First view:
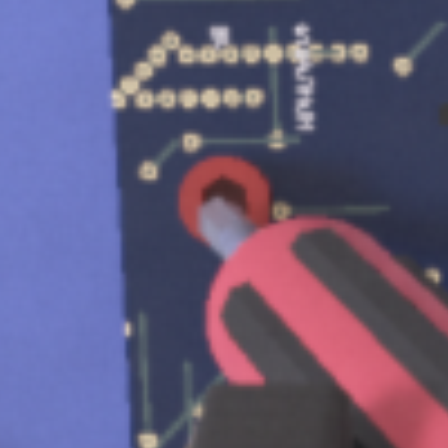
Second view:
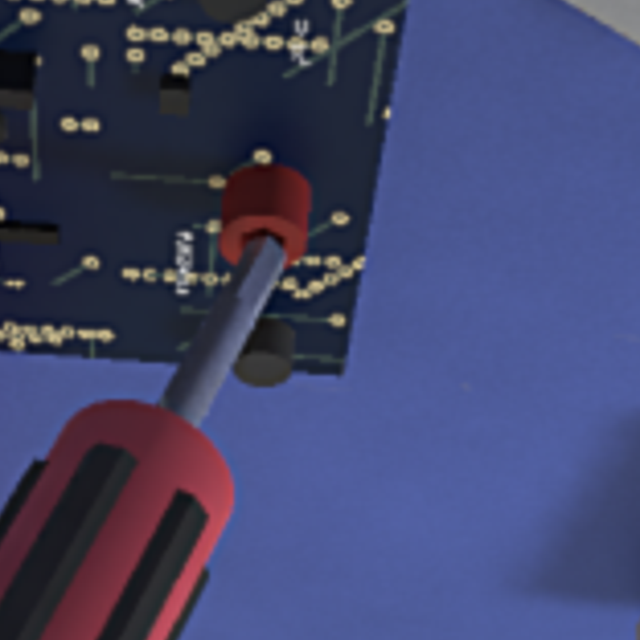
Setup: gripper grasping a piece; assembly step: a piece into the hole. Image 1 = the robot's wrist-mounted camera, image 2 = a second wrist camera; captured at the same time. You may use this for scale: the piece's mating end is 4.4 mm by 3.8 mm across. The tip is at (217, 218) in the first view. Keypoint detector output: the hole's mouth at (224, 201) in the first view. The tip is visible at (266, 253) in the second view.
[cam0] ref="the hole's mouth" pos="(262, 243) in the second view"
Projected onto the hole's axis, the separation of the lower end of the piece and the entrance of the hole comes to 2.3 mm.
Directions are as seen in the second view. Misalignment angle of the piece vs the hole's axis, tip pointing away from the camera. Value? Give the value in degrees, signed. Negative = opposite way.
15
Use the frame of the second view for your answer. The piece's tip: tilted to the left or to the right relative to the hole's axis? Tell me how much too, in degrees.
16° right
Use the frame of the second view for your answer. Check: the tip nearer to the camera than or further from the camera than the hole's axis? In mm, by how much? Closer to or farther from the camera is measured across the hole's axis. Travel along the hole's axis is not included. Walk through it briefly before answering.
Tip at (266, 253), hole at (262, 243)
Gap along the axis ≈ 2.3 mm
Pushed straight in, it lands at (268, 234)
Its miss has a component of 9.9 px nearer to the camera
Scale that way ≈ 6.59 px/mm
Offset = 9.9 / 6.59 = 1.5 mm
So: 1.5 mm nearer
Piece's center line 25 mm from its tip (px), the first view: (281, 287)
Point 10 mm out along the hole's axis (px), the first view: (216, 202)
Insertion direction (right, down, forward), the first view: [-0.10, -0.12, 0.99]
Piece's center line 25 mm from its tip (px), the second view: (178, 413)
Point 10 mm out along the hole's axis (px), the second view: (255, 327)
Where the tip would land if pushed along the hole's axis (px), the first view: (219, 217)
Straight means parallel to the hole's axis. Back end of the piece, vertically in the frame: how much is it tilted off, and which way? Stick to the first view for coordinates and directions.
13°, down
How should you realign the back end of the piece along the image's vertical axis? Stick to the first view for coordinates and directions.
Tilt it up
